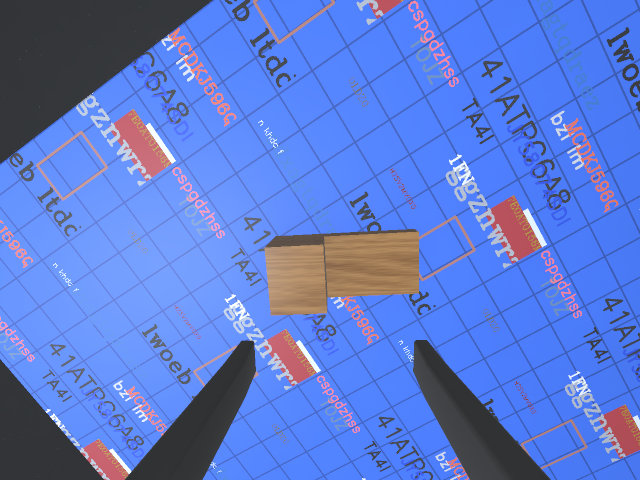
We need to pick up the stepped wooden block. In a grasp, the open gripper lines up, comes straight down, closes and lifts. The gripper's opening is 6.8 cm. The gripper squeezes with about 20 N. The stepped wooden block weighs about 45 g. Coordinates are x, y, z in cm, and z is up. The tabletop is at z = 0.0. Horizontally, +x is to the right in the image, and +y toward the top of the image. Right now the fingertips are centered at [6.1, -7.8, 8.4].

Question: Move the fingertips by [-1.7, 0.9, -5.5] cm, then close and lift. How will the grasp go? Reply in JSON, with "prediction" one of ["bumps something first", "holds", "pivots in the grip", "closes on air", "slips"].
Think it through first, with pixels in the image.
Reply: Open fingertips: [247, 293] and [362, 292]
Their height above the table: 2.9 cm
Way in: clear.
The fingers overlap it by 0.7 cm from their tips.
Width at the pads: 3.2 cm
Once gripped, the pads press on it head-on.
Weight: about 45 g
Center of mass: [325, 268], 1.9 cm horizontally from the middle of where it's gripped
The pads can hold that.
Answer: {"prediction": "holds"}
